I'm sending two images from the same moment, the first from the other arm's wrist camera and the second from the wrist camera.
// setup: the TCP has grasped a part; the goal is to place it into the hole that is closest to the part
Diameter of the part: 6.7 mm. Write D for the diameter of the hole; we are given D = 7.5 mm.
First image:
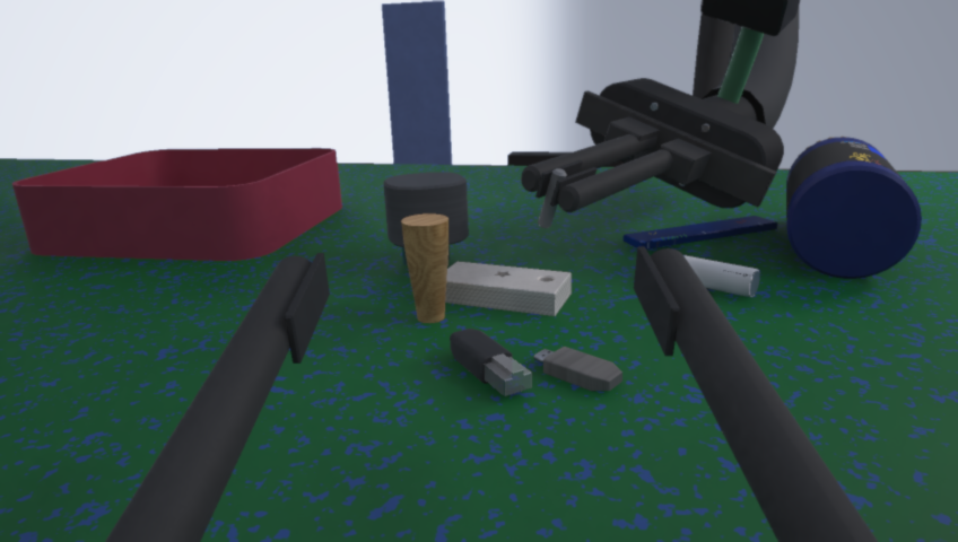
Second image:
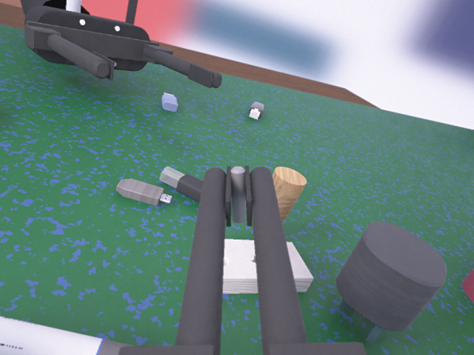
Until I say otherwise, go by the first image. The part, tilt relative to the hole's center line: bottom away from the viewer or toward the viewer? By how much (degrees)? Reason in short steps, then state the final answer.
If it were straight, the part would be seen about 75° from end-on
It's seen about 63° from end-on
Its top leans 75 - 63 = 12° toward the viewer, so its bottom points away from the viewer
Answer: Away, 12°
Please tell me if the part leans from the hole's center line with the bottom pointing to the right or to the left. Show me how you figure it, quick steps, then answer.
Bottom at (543, 226)
20 mm back along its center line: (554, 189)
If it were straight, that would be at (543, 185)
The difference has a component of 10.9 px to the right
At about 2.13 px/mm, that's 10.9 / 2.13 = 5.1 mm
Its top leans asin(5.1 / 20) = 15° that way, so its bottom points to the left
Answer: Left
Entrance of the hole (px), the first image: (546, 278)
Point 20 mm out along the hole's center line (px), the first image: (546, 240)
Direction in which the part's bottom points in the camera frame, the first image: [-0.20, 0.82, 0.53]
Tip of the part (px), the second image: (238, 221)
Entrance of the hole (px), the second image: (220, 260)
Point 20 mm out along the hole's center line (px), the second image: (232, 231)
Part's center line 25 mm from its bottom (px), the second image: (238, 177)
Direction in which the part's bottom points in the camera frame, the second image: [0.02, 0.89, 0.45]
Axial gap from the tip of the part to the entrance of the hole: 26.9 mm
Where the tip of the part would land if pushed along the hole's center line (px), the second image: (223, 260)
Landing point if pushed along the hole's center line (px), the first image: (543, 278)
